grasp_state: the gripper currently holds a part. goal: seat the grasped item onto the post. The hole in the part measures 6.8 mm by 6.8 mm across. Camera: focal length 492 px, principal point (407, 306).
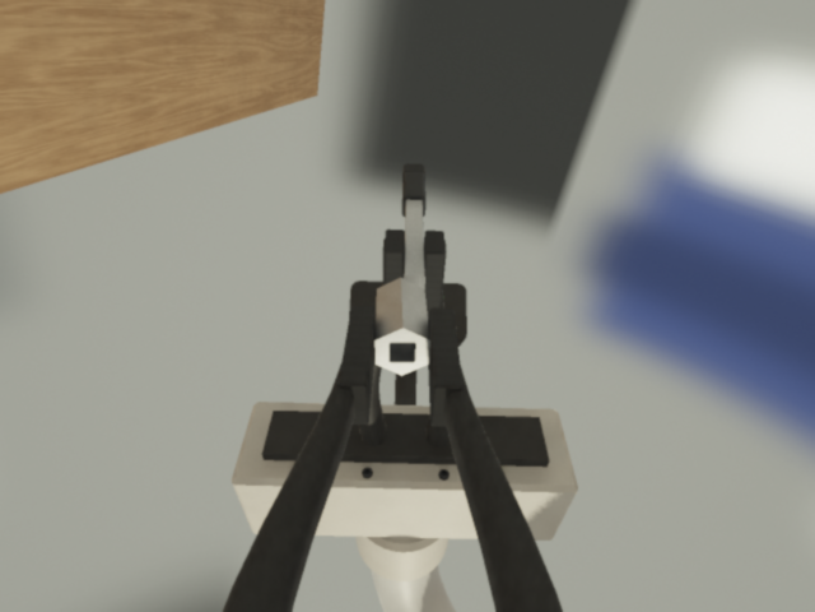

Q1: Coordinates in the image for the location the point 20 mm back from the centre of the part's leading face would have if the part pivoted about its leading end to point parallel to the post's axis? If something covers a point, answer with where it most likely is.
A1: (398, 344)

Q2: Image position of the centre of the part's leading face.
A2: (400, 299)

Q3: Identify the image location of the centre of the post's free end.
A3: (414, 285)

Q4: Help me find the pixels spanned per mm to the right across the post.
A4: 3.3

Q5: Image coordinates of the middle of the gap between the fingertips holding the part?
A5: (402, 326)

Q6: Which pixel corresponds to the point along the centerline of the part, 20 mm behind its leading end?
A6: (402, 345)

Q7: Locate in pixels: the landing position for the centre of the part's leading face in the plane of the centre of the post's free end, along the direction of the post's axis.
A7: (400, 285)

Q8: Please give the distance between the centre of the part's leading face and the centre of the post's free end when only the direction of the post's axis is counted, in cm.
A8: 0.77 cm

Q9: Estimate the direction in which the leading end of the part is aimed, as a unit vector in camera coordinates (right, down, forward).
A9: [-0.03, -0.59, 0.81]

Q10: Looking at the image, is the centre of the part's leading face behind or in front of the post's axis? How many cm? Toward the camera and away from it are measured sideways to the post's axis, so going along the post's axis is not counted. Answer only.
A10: behind, 0.01 cm

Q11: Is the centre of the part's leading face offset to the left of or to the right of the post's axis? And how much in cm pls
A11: left, 0.40 cm

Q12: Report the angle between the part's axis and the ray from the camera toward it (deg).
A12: 35°

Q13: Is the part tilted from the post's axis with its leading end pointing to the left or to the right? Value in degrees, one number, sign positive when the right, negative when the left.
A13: -2
